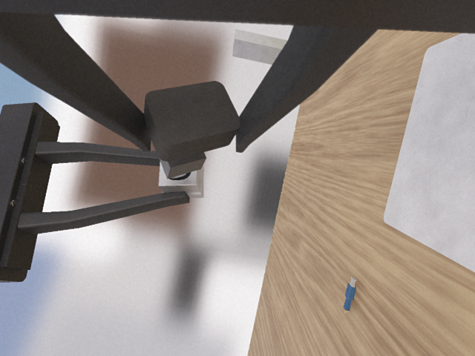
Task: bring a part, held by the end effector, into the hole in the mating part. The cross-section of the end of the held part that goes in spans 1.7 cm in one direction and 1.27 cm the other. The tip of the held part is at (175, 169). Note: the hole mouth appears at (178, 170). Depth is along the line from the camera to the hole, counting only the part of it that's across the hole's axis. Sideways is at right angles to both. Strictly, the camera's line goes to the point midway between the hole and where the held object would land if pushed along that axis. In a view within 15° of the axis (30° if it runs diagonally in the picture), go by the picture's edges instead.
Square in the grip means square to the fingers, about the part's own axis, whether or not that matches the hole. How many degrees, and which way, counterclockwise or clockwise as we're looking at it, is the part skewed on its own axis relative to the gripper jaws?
23 degrees counterclockwise
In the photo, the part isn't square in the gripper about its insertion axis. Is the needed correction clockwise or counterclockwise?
Clockwise
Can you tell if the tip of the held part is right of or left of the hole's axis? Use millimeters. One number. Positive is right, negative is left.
-1.3
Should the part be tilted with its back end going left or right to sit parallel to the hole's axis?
left
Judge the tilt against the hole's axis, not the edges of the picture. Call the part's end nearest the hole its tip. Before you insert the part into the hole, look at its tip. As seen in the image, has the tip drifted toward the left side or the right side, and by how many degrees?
The left side, 18 degrees
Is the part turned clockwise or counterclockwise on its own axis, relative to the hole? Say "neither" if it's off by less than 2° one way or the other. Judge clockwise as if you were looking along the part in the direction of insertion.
counterclockwise
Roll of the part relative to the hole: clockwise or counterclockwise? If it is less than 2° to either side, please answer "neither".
counterclockwise
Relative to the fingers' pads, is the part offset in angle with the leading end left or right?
left
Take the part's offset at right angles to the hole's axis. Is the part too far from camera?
No
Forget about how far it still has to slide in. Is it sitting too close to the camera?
Yes
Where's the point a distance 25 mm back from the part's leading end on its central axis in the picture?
(181, 152)
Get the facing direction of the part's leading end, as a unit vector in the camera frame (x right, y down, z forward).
[-0.30, 0.40, 0.86]
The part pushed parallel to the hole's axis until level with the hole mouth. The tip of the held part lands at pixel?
(178, 174)
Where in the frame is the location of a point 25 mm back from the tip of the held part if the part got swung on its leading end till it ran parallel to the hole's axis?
(167, 153)
